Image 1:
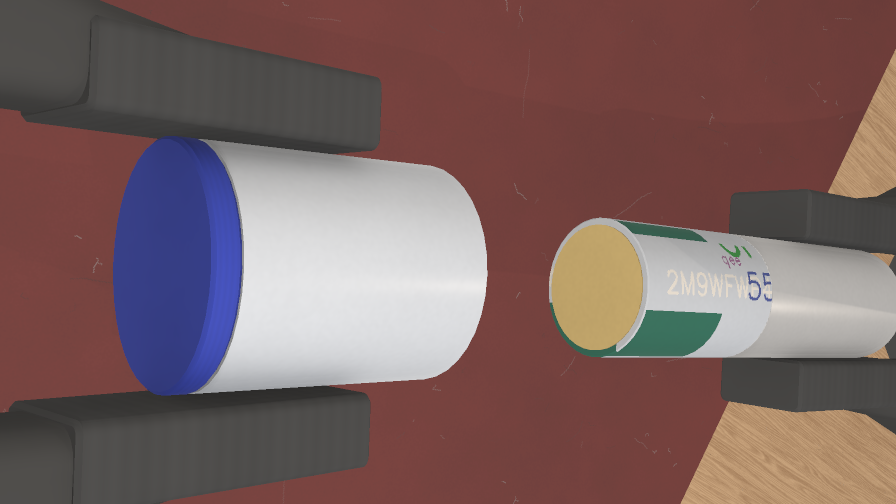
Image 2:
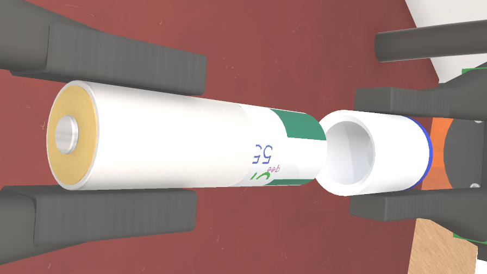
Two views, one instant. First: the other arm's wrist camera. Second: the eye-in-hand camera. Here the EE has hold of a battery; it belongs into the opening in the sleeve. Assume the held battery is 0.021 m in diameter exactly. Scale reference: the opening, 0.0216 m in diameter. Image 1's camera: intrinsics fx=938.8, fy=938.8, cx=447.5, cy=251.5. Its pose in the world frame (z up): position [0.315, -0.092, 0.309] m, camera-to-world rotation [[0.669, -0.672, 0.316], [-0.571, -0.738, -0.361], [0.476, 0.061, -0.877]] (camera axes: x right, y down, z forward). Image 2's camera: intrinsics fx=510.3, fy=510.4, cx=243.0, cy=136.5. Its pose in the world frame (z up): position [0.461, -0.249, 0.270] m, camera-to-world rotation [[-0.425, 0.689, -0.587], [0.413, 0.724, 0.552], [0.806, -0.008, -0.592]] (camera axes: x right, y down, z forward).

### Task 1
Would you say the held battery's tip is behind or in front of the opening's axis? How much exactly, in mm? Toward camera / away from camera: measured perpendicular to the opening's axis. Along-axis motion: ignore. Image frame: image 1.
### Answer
In front, 5.3 mm
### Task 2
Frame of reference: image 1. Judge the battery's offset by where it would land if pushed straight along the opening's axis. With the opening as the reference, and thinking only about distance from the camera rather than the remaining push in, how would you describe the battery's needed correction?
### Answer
Further from the camera
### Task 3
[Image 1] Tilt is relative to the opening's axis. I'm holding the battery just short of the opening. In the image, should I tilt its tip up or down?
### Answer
Down
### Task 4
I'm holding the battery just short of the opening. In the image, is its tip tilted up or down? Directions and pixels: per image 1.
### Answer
Up
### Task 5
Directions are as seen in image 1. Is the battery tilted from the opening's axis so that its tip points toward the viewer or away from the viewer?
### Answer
Away
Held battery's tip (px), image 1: (594, 287)
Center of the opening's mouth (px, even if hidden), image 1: (417, 271)
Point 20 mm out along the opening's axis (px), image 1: (524, 274)
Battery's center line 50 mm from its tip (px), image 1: (790, 299)
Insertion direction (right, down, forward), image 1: [-0.78, -0.03, -0.63]
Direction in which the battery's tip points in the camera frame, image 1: [-0.80, -0.07, -0.59]
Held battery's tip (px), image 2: (297, 148)
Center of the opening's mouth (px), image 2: (342, 152)
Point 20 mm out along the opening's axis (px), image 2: (303, 152)
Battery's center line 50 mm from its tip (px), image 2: (156, 140)
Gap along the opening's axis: 29.3 mm
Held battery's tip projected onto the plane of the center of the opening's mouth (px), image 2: (355, 149)
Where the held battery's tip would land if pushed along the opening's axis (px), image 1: (441, 284)
